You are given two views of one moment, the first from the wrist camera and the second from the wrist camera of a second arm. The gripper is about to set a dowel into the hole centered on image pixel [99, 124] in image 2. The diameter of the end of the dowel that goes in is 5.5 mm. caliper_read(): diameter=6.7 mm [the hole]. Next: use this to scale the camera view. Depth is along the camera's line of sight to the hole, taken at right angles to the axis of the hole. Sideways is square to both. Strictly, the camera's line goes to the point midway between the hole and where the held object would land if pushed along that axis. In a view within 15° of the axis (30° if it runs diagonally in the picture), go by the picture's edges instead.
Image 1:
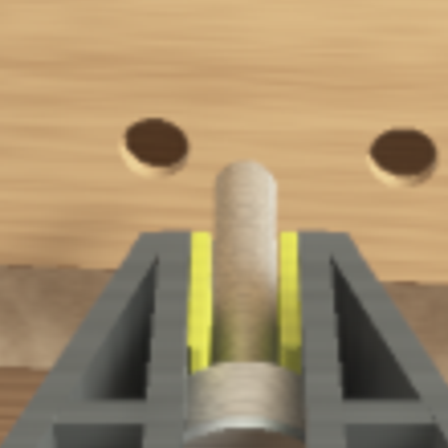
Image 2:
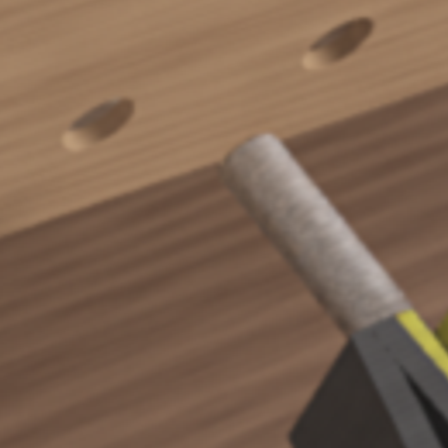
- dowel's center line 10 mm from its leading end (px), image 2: [318, 246]
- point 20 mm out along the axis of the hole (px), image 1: [128, 269]
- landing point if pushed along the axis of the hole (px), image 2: [196, 84]
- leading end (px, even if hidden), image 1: [244, 184]
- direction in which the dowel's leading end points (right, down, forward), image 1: [0.00, -0.40, 0.91]
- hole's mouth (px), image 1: [155, 148]
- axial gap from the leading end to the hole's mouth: 7 mm
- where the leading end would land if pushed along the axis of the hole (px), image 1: [250, 141]
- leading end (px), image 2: [243, 153]
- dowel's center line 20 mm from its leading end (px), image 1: [244, 314]
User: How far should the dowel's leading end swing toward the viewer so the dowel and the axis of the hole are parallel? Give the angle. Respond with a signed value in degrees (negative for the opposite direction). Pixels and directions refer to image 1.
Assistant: 1
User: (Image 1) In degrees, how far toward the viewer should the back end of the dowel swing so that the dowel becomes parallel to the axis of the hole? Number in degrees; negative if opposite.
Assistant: -1
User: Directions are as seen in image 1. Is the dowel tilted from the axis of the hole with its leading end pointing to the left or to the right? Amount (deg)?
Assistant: 4 degrees left
